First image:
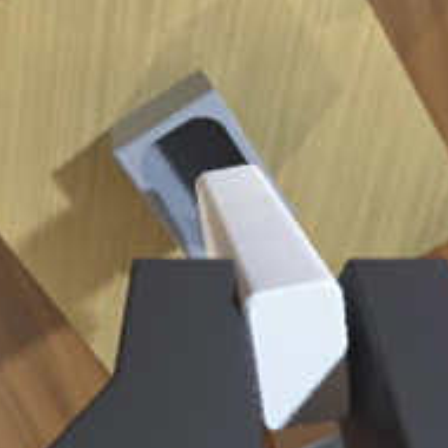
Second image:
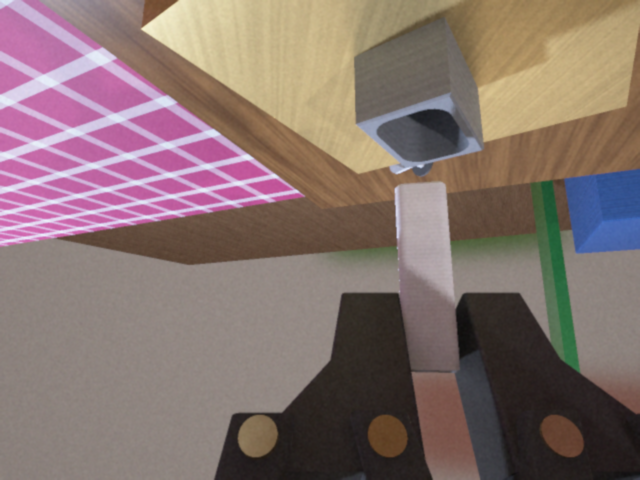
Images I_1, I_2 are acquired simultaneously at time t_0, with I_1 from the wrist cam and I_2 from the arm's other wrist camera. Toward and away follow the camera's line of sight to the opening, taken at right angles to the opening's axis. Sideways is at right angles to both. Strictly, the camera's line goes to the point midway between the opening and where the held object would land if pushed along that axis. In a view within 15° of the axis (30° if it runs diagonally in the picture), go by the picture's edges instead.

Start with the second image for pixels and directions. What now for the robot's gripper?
Turn the held piece 23 degrees anticlockwise, as seen from its back end. Then push it straight in.

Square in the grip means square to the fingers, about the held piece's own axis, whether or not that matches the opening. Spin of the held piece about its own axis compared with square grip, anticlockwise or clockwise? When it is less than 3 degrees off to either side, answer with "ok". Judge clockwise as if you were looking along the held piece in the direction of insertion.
anticlockwise
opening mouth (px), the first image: (206, 185)
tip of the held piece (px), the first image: (234, 219)
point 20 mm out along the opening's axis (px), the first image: (232, 248)
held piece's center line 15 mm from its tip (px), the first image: (261, 277)
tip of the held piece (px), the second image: (418, 196)
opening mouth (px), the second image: (424, 139)
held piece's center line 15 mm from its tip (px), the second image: (423, 278)
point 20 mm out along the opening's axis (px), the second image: (430, 241)
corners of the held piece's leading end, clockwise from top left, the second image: (394, 183), (446, 179), (438, 206), (395, 209)
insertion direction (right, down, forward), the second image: [0.00, -0.97, 0.22]
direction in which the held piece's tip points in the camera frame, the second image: [0.00, -0.97, 0.22]
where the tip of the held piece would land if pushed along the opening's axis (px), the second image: (414, 138)
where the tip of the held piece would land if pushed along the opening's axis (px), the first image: (218, 187)
